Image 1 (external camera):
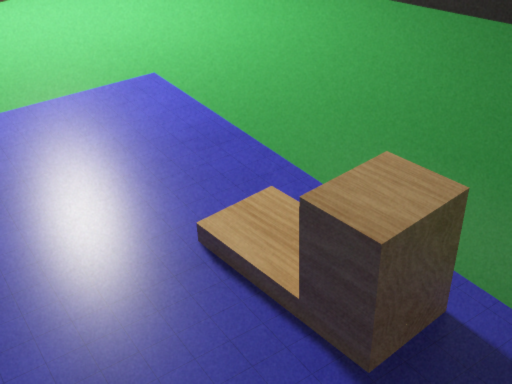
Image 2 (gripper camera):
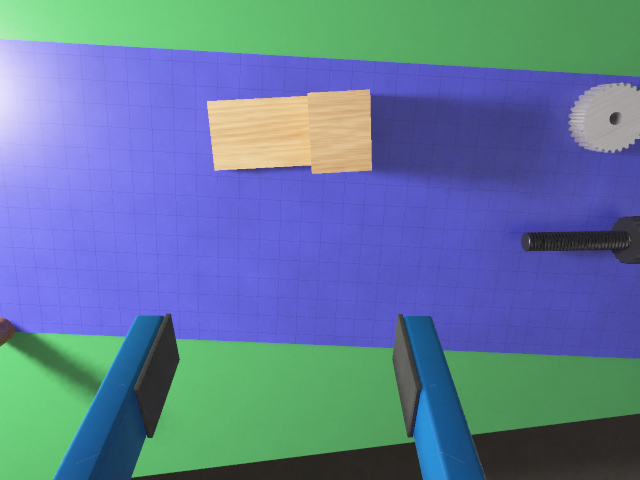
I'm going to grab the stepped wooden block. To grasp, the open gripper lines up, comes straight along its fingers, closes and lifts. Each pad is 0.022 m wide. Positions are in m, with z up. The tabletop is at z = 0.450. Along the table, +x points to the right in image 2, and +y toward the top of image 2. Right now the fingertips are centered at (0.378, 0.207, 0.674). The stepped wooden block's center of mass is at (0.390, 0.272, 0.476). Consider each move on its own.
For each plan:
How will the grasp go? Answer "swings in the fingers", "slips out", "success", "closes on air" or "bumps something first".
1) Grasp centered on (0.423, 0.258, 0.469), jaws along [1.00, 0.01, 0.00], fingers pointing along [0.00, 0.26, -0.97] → success
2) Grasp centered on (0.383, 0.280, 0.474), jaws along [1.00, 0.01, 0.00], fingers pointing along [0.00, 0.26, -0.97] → bumps something first
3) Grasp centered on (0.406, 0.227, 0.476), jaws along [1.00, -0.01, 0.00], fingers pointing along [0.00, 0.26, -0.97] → closes on air
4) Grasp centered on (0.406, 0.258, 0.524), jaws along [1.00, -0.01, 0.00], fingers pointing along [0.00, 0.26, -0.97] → closes on air
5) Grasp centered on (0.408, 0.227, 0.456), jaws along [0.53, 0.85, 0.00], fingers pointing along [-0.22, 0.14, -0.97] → bumps something first
